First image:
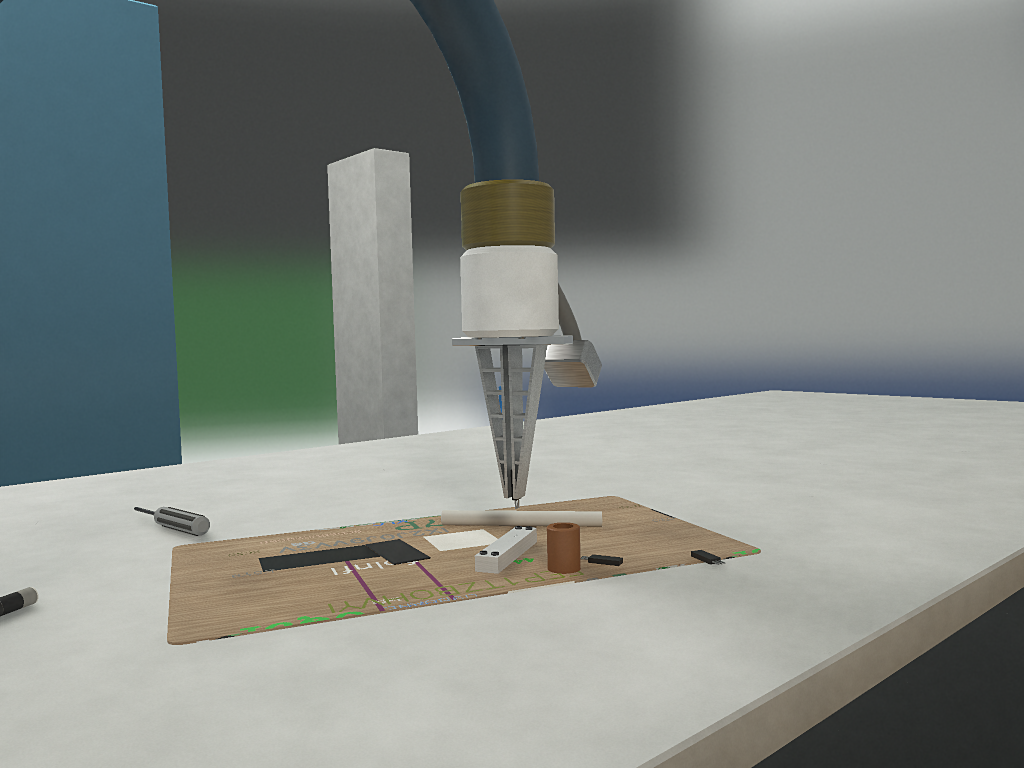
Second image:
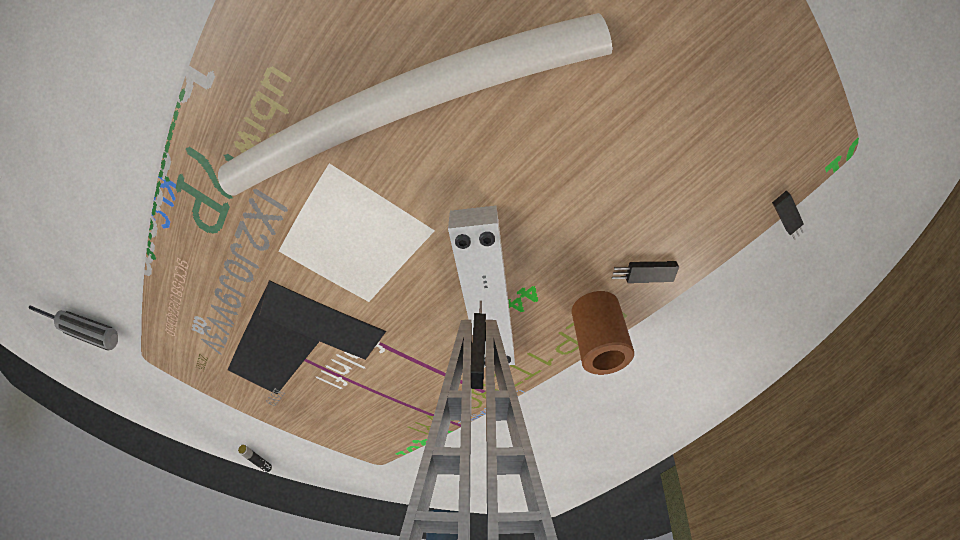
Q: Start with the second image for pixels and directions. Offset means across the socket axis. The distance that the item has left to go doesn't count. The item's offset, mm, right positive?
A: -1.5 mm

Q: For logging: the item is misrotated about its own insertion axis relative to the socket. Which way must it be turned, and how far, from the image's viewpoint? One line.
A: counterclockwise 8 degrees

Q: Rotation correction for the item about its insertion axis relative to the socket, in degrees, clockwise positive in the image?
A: -8

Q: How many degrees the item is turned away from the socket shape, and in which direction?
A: 8° clockwise

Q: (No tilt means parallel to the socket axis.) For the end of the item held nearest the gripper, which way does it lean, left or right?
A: left

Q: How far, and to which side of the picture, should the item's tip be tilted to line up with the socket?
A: 2° to the left

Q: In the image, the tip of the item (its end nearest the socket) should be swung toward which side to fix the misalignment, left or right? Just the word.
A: left

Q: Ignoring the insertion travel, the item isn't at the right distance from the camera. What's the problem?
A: It's too close to the camera.
